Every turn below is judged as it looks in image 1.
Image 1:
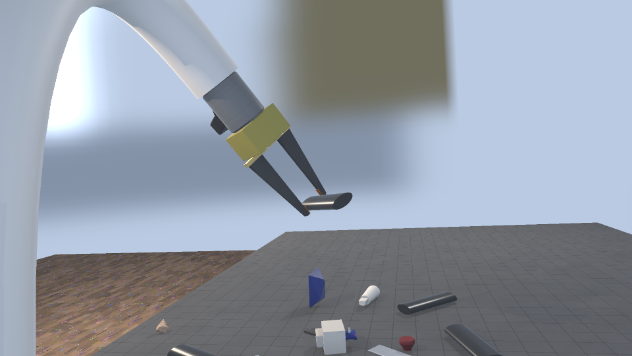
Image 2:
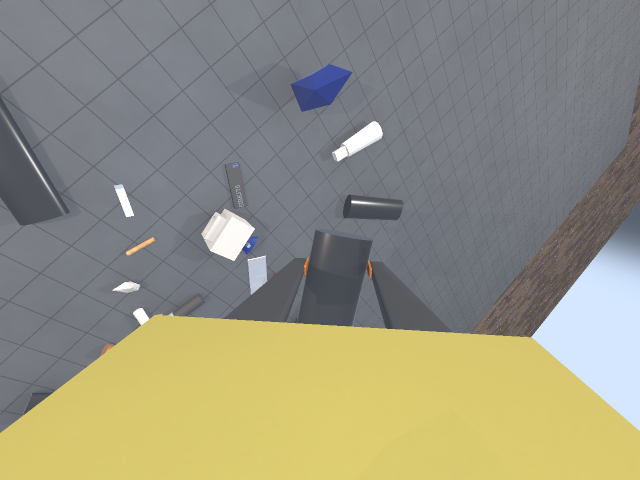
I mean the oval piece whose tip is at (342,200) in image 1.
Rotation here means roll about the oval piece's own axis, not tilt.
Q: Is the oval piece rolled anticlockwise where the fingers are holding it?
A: no
